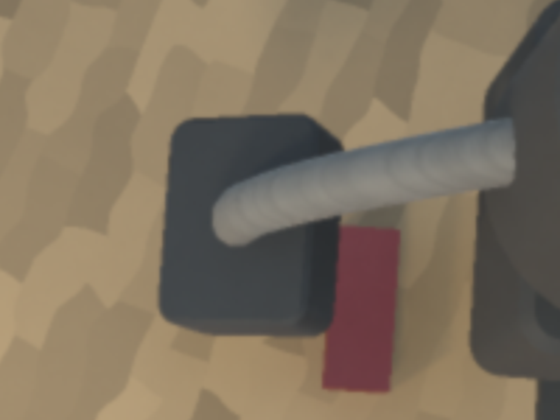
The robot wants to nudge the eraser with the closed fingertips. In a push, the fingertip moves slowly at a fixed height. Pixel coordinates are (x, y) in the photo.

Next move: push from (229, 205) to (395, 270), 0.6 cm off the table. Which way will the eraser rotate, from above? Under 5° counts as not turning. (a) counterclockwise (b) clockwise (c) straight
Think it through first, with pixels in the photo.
In the photo, it goes mostly right.
The center of mass is at (360, 310).
The push's line passes above the center of mass.
Pushing right, above the center of mass, turns it clockwise.
Answer: b
